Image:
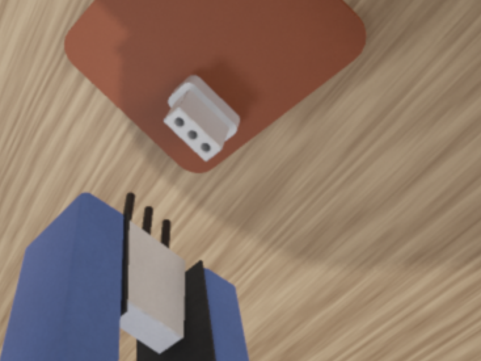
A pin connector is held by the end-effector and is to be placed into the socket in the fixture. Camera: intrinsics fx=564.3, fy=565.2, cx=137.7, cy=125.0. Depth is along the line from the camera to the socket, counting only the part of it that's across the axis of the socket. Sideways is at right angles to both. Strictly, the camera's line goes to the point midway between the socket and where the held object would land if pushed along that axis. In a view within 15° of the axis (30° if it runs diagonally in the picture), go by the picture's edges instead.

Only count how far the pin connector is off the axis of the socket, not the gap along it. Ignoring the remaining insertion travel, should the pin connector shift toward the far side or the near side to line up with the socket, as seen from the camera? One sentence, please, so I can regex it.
It should shift toward the far side.

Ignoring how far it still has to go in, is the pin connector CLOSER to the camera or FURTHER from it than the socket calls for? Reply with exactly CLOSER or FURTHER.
CLOSER

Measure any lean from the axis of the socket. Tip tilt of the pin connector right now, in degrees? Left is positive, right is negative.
+13°
